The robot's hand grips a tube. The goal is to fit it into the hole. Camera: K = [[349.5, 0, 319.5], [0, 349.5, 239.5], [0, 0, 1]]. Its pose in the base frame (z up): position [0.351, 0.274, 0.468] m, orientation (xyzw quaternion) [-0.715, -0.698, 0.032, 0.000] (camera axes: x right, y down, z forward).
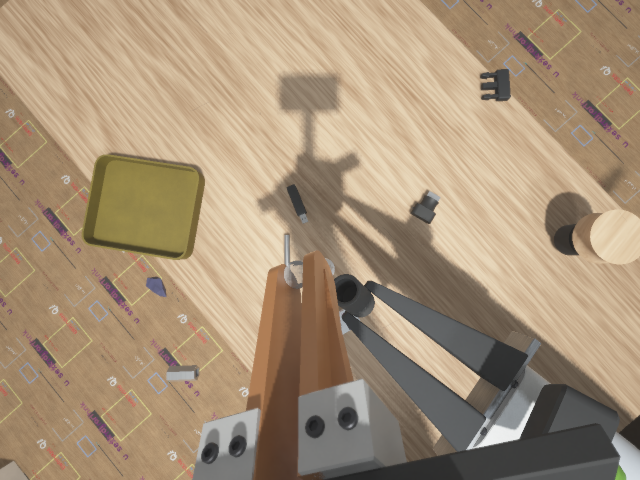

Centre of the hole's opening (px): x=344, y=289
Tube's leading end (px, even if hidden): x=324, y=268
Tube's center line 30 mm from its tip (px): x=304, y=273
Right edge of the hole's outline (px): x=356, y=288
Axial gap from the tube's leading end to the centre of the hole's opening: 29.4 mm
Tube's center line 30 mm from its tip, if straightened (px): x=298, y=246
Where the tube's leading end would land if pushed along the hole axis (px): x=343, y=285
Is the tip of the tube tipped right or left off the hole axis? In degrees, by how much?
Left, 4 degrees
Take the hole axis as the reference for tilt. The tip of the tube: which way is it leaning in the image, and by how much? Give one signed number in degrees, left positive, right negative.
4°
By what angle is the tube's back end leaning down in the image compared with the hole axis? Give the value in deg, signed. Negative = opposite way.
21
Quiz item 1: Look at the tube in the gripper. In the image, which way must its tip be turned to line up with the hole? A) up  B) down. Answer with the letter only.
B
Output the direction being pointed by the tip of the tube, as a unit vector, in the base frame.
[-0.01, 0.24, -0.97]
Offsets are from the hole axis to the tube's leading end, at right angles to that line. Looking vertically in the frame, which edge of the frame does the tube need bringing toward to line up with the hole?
The bottom edge
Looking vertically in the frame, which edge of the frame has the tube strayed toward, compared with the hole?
The top edge
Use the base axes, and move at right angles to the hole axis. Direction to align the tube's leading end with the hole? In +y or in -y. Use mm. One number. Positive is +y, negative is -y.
0.6
